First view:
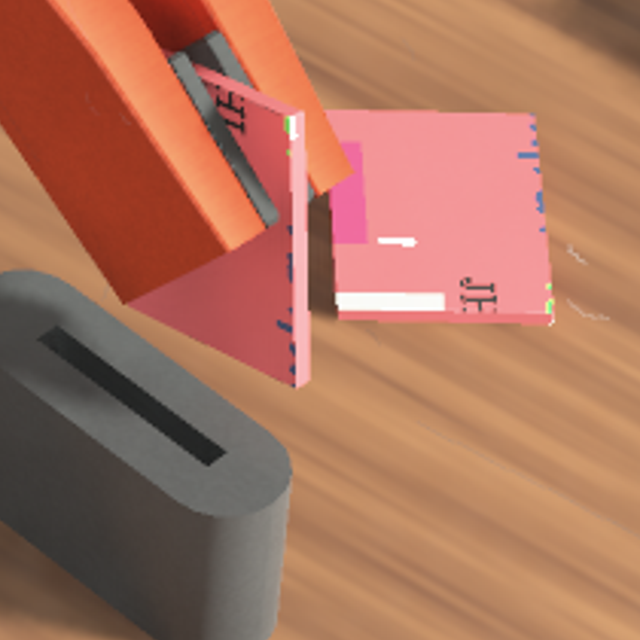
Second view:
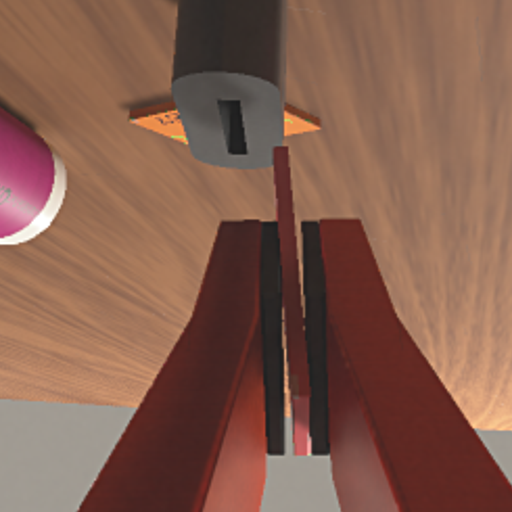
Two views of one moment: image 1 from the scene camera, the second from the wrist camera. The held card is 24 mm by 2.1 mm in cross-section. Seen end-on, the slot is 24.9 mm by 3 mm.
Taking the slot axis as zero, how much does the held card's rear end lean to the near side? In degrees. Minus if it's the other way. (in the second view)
+13
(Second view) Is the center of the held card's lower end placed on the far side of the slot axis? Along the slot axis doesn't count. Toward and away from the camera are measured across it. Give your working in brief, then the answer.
The second view: leading end at (281, 188), slot at (233, 129)
The first view: leading end at (217, 344), slot at (131, 395)
Let g be the gap along the axis, d the offset away from the second view's camera, and s the offset to the right in the second view
s ≈ 7.2 mm
In the second view it looks 7.8 mm out along the axis: 0.95 g + 0.3 d - 0.01 s = 7.8
In the first view it looks 5.9 mm out along the axis: 0.69 g - 0.5 d + 0.52 s = 5.9
Solving: g = 6.7 mm, d = 5.0 mm
So: Yes
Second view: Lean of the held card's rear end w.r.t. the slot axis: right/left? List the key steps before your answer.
Leading end at (281, 188)
30 mm back along its center line: (300, 411)
If it were straight, that would be at (274, 421)
The difference has a component of 23.9 px right
At about 8.01 px/mm, that's 23.9 / 8.01 = 3.0 mm
Its rear end leans asin(3.0 / 30) = 6° that way, so its leading end points left
So: Right
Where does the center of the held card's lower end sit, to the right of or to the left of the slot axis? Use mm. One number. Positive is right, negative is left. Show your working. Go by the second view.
Leading end at (281, 188), slot at (233, 129)
Gap along the axis ≈ 6.7 mm
Pushed straight in, it lands at (283, 142)
Its miss has a component of 50.2 px right
Scale that way ≈ 6.99 px/mm
Offset = 50.2 / 6.99 = 7.2 mm
So: +7.2
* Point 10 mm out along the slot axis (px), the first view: (136, 328)
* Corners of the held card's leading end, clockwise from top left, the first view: (127, 307), (141, 300), (309, 382), (295, 390)
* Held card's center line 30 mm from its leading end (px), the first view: (210, 92)
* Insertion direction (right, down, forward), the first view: [-0.03, 0.70, 0.71]
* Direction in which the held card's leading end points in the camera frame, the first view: [0.05, 0.85, 0.53]
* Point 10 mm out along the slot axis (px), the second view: (229, 200)
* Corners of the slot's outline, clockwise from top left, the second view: (216, 99), (239, 100), (248, 154), (228, 153)
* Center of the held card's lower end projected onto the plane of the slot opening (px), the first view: (213, 389)
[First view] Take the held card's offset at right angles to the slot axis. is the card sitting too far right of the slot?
yes
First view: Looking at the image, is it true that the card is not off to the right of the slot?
No
